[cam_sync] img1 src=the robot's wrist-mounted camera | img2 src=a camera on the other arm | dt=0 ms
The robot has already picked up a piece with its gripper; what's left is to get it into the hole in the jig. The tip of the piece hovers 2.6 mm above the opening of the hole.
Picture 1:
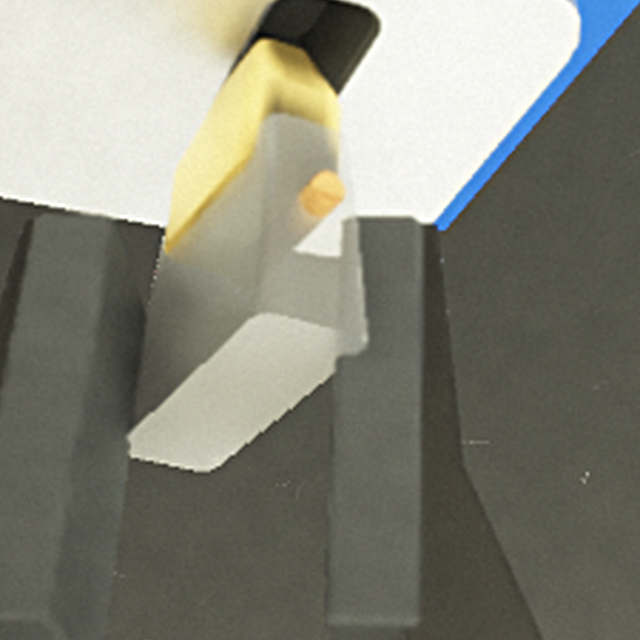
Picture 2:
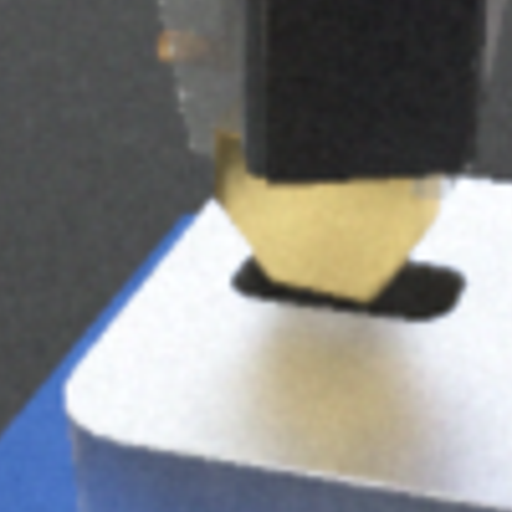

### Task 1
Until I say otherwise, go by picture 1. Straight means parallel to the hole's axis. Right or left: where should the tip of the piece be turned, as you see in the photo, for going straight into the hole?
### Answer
left

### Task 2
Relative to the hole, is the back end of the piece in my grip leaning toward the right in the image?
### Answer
No

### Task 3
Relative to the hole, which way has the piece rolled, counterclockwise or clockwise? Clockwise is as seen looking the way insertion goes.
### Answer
Clockwise

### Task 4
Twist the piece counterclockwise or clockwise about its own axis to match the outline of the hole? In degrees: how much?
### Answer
Counterclockwise, 6°

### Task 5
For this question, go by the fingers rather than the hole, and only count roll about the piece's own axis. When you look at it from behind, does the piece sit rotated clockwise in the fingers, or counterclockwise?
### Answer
clockwise

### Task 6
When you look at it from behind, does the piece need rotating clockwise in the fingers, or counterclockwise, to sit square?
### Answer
counterclockwise

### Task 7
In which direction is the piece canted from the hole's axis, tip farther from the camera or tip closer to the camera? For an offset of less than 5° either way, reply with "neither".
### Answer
neither

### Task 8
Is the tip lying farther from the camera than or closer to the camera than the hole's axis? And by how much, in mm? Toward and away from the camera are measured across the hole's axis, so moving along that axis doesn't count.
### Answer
Closer, 2.1 mm

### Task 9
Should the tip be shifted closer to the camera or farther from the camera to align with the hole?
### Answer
Farther
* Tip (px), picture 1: (261, 76)
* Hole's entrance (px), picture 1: (294, 69)
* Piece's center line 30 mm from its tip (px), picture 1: (235, 357)
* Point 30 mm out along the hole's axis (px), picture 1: (294, 338)
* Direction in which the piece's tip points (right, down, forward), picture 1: [0.02, -0.79, 0.62]
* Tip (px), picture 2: (327, 275)
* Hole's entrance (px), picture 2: (347, 281)
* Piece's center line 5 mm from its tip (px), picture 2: (327, 232)
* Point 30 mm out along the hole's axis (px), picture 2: (341, 1)
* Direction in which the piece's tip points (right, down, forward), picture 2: [0.03, 0.86, 0.51]
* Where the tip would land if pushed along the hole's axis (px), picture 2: (327, 298)
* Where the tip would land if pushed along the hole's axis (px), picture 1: (262, 55)
